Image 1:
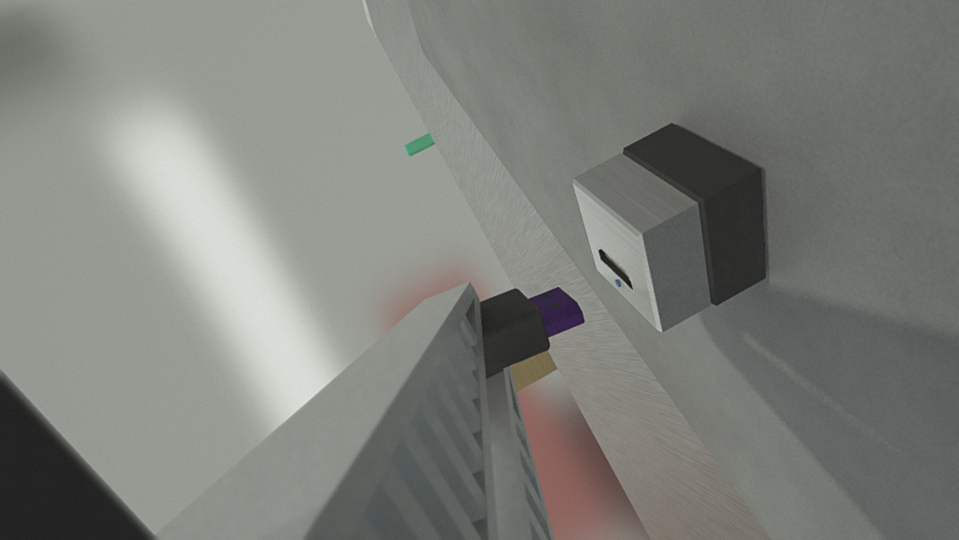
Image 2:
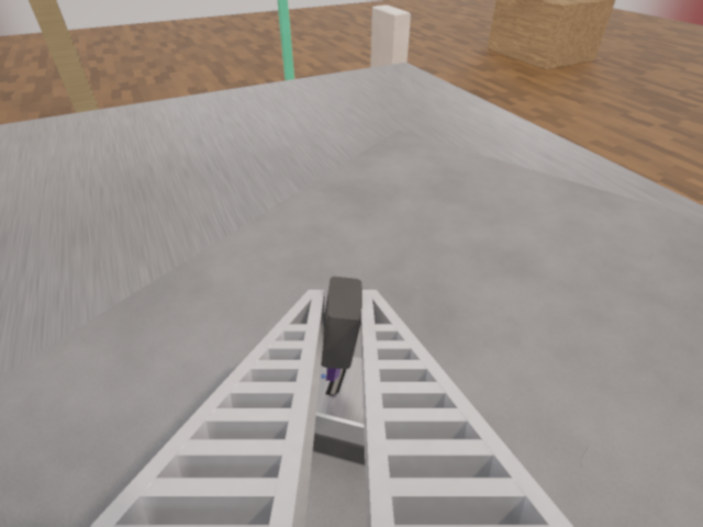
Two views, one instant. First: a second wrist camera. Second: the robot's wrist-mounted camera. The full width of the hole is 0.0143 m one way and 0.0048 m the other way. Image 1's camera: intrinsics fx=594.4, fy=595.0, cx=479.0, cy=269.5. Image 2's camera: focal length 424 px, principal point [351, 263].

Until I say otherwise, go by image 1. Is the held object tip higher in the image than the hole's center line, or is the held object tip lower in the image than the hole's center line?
lower
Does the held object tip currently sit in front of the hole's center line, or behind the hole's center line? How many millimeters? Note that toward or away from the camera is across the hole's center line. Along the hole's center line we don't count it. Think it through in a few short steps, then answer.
Image 1: tip at [570, 302], hole at [614, 266]
Image 2: tip at [333, 364], hole at [336, 379]
Let g be the gap along the axis, d the offset away from image 1's camera, and s the offset downward in image 1
s ≈ 2.2 mm
In image 1 it looks 12.4 mm out along the axis: 0.96 g + 0.28 d = 12.4
In image 2 it looks 5.2 mm out along the axis: 0.56 g + 0.75 d - 0.36 s = 5.2
Solving: g = 13.5 mm, d = -2.1 mm
Final answer: 2.1 mm in front
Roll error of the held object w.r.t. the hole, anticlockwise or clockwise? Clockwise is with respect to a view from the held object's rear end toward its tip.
anticlockwise
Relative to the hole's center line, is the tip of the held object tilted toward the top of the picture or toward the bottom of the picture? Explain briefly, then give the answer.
Tip at [570, 302]
20 mm back along its center line: [487, 335]
If it were straight, that would be at [491, 345]
The difference has a component of 10.5 px toward the top of the picture
At about 4.58 px/mm, that's 10.5 / 4.58 = 2.3 mm
Its rear end leans asin(2.3 / 20) = 7° that way, so its tip points toward the bottom of the picture
Final answer: down
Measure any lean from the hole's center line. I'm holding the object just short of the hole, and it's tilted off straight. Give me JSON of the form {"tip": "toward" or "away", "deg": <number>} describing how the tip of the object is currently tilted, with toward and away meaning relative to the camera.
{"tip": "away", "deg": 5}
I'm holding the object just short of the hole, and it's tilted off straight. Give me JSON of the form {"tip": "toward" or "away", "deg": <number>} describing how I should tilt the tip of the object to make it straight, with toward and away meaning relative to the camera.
{"tip": "toward", "deg": 5}
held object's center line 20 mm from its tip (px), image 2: [340, 326]
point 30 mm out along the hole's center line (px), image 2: [334, 325]
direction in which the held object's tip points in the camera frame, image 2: [-0.14, 0.74, 0.66]
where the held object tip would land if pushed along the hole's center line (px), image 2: [334, 386]
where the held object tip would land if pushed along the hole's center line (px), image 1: [621, 273]
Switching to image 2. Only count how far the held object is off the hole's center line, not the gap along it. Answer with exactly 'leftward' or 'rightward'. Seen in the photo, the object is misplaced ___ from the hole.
leftward
